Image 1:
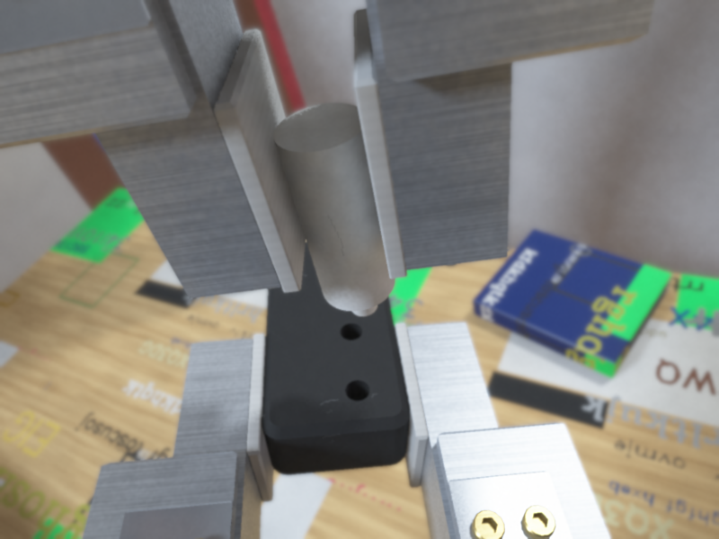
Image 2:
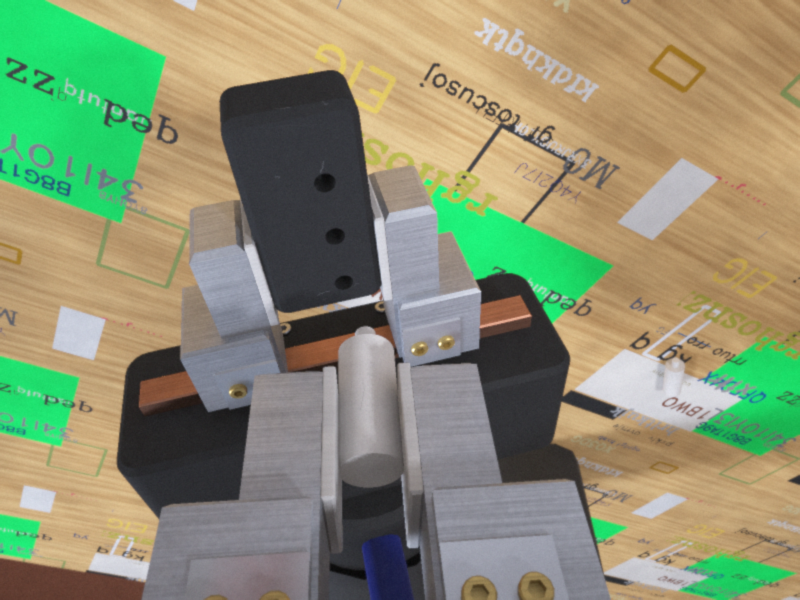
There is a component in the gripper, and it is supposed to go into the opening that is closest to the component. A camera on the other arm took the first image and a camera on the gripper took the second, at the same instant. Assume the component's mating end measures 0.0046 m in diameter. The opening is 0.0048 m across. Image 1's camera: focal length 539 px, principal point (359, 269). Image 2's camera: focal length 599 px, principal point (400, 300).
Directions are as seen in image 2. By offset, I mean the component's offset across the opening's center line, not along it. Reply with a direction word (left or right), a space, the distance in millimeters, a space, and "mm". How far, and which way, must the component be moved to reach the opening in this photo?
left 1.8 mm
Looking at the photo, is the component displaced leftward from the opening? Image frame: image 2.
No
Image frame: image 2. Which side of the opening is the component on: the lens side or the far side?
the lens side
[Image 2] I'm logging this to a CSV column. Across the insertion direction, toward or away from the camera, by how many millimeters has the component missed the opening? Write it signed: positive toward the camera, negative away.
2.4
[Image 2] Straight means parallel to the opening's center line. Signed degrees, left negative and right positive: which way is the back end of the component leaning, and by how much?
-9°
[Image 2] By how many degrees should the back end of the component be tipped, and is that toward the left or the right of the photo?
9°, toward the right.
